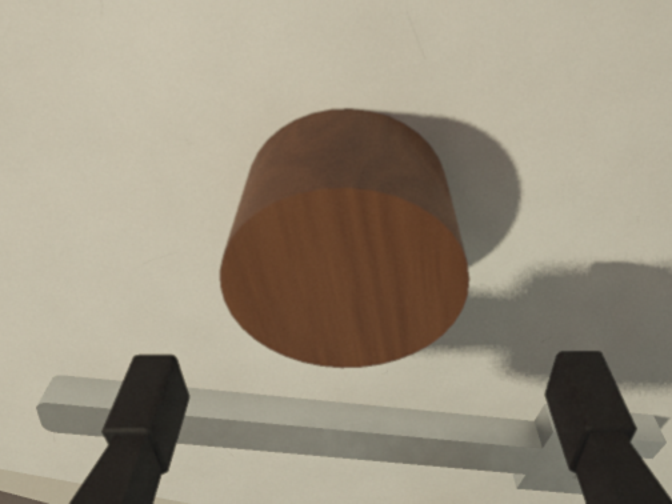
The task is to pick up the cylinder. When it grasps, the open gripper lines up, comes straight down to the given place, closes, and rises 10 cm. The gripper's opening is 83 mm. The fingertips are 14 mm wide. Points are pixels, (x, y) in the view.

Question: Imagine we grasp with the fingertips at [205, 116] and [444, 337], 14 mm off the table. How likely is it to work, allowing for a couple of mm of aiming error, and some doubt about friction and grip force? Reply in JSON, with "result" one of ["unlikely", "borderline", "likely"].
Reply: {"result": "likely"}
